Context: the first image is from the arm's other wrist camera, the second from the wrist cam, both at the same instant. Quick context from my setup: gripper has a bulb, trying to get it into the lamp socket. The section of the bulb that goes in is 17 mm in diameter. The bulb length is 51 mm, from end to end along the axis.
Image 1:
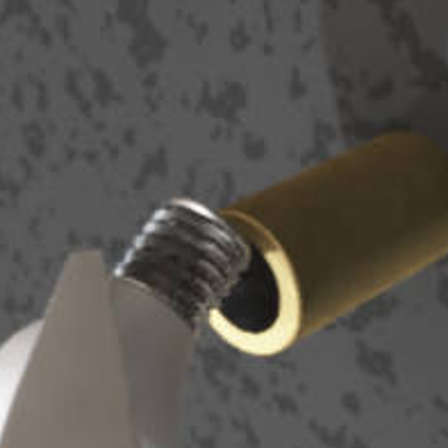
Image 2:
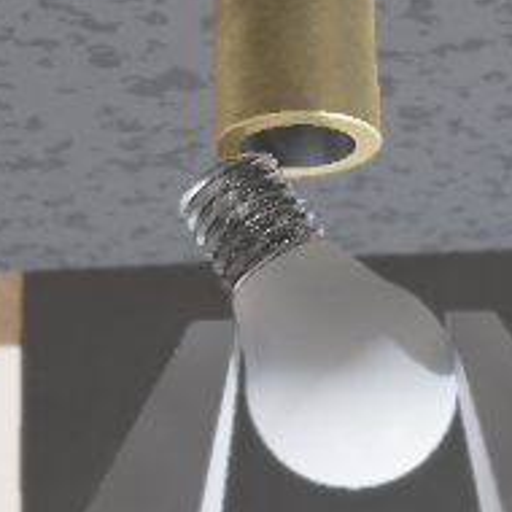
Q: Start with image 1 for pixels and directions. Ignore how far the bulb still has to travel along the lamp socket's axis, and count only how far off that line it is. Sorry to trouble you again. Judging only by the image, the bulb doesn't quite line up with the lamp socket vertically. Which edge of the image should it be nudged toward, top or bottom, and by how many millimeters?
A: Bottom, 10 mm

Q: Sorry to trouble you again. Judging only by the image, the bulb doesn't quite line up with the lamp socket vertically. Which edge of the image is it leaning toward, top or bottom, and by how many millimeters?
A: Top, 10 mm

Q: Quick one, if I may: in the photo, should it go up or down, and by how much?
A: Down, 10 mm

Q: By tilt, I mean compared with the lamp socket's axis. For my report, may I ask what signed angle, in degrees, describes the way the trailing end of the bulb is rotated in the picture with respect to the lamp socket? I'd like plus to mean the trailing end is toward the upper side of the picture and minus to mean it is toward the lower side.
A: -26.9°

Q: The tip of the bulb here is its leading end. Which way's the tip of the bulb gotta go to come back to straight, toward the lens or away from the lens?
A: Away

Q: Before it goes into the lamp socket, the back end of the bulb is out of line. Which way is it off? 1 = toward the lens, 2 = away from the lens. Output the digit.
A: 2

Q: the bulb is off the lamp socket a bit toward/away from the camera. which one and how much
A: toward, 5 mm

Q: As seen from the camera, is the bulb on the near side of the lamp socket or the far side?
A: near

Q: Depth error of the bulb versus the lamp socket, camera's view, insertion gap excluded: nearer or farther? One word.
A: nearer
